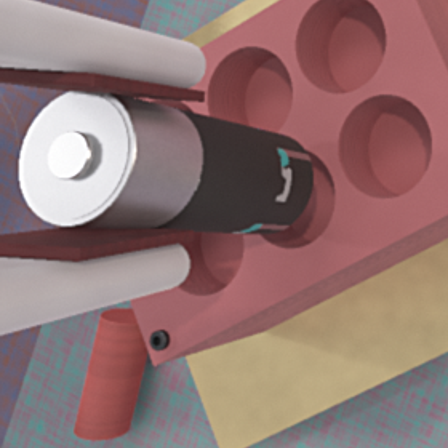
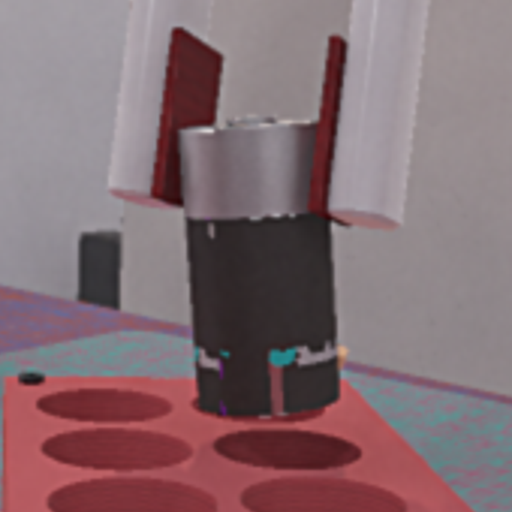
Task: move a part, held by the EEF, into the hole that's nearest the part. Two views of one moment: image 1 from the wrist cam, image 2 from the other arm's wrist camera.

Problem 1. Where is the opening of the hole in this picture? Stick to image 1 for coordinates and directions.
[290, 197]
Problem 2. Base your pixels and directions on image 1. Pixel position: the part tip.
[269, 183]
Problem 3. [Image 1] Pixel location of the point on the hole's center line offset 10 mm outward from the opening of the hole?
[262, 199]
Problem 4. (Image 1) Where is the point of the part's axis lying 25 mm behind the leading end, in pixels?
[187, 171]
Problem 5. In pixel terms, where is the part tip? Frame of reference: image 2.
[269, 402]
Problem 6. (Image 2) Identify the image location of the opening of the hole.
[287, 448]
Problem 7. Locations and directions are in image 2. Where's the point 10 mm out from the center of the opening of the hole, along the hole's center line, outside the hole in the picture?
[290, 394]
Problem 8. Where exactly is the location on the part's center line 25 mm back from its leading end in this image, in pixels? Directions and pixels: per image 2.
[260, 265]
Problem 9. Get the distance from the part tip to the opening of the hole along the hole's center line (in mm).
8
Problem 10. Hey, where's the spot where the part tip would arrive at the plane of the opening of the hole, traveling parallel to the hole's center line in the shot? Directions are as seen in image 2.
[267, 445]
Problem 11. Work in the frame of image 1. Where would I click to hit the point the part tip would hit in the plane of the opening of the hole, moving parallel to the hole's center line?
[291, 183]
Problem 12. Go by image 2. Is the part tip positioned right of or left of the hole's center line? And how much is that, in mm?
4 mm left
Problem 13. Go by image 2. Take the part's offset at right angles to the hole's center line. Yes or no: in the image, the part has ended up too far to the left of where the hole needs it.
Yes
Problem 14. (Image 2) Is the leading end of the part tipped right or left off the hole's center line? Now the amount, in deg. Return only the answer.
7 deg right
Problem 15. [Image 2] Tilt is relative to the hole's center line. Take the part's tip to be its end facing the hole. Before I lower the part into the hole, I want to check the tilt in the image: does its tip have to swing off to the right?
No
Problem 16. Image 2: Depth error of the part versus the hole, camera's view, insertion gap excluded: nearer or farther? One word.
farther
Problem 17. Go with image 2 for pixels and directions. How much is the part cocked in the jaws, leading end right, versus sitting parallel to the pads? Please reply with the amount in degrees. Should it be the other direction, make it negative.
7
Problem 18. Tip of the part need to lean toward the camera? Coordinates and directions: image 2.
No
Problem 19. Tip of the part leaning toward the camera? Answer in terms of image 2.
Yes
